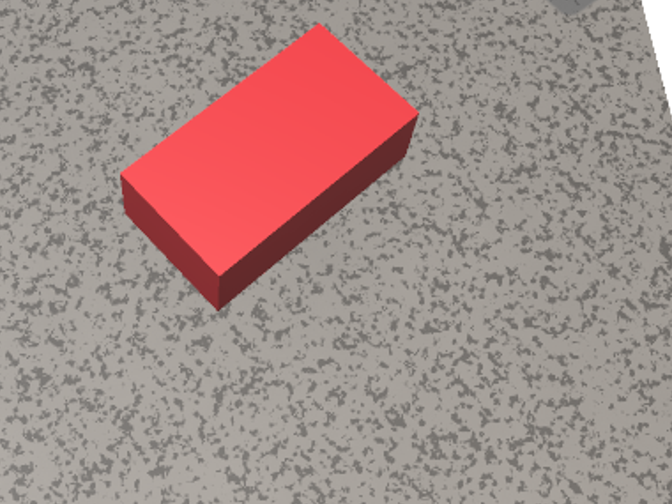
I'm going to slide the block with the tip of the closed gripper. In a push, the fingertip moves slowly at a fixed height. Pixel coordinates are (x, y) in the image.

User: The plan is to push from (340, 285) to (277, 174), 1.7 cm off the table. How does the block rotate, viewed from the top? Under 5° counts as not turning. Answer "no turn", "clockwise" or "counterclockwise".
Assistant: no turn
